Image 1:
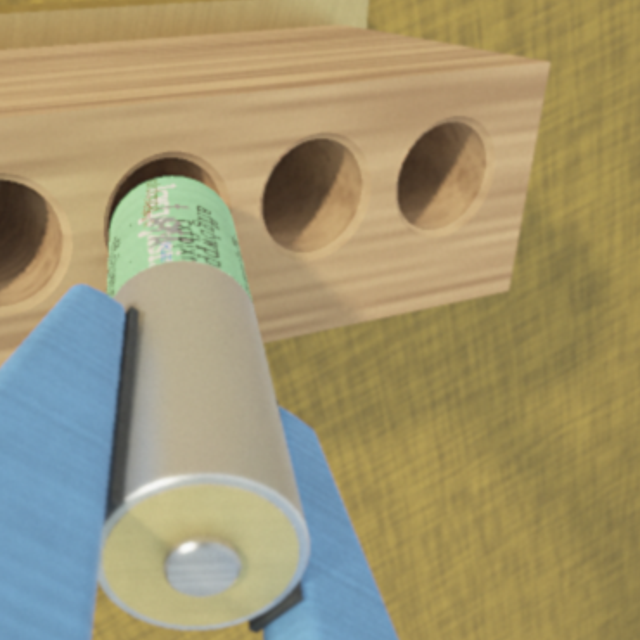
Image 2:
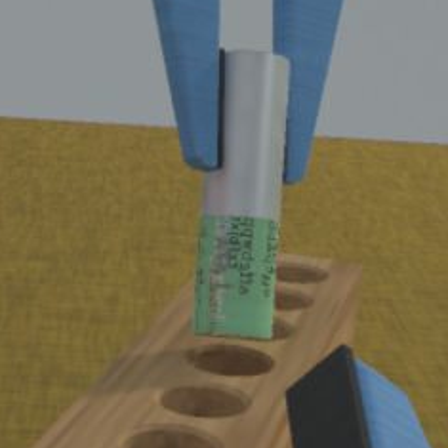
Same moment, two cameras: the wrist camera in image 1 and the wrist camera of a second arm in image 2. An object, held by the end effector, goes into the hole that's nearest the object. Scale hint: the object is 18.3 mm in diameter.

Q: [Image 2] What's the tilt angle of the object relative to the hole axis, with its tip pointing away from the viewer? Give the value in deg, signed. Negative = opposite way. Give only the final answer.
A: -21
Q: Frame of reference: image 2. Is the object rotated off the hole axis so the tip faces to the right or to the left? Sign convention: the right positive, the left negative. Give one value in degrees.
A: 1
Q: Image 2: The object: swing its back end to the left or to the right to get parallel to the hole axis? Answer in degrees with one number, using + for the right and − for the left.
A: 1
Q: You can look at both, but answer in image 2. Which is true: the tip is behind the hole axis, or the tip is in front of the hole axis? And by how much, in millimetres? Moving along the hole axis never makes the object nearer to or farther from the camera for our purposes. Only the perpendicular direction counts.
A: 1.6 mm behind
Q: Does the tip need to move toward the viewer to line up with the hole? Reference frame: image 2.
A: yes
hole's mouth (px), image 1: [169, 221]
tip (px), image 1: [172, 236]
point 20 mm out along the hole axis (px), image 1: [226, 264]
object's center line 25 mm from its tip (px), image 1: [180, 321]
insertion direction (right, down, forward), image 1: [-0.40, -0.45, 0.80]
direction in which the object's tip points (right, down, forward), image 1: [-0.05, -0.57, 0.82]
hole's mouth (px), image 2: [229, 359]
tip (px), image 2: [231, 337]
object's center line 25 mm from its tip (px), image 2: [238, 229]
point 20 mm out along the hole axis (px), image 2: [237, 277]
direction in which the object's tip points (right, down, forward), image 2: [-0.08, 1.00, -0.06]
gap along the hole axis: 5.0 mm
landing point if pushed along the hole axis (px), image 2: [229, 357]
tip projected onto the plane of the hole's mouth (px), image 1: [159, 226]
